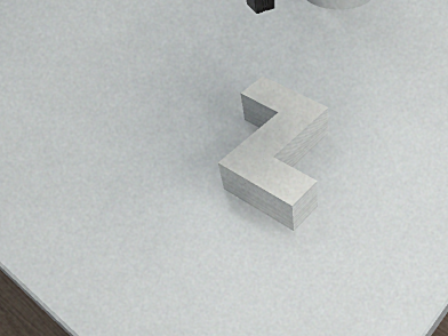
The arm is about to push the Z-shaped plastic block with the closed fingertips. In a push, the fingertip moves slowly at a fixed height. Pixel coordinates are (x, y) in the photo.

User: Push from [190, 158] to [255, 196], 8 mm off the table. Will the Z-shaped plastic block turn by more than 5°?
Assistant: Yes.

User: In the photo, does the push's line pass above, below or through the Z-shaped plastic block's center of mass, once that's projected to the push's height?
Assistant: Below it

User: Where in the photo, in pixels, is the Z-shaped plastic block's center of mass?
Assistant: [277, 147]

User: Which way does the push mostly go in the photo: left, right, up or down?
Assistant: right
